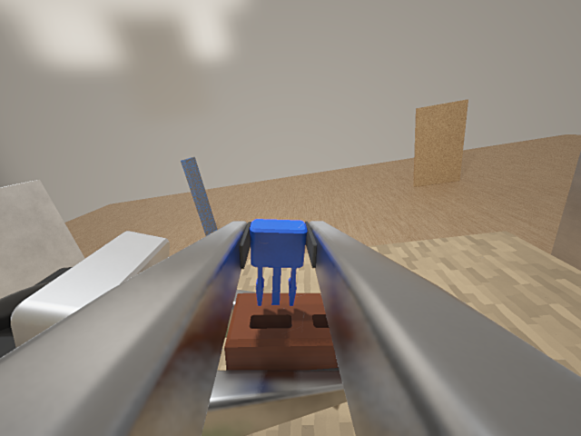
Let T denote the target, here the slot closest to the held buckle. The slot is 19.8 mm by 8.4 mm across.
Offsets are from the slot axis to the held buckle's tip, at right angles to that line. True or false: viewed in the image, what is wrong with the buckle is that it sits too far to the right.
True
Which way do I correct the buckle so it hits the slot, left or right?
left
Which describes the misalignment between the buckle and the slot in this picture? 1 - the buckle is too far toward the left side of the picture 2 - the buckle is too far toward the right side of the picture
2
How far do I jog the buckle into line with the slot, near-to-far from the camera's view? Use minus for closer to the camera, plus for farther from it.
-5.8 mm
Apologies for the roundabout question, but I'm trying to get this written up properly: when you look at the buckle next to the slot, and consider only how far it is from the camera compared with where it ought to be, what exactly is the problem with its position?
It's too far from the camera
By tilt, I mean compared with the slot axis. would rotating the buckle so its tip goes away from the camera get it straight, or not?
no
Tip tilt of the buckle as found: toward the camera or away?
As found, the tip is tilted 5° away from the camera.
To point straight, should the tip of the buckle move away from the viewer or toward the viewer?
toward
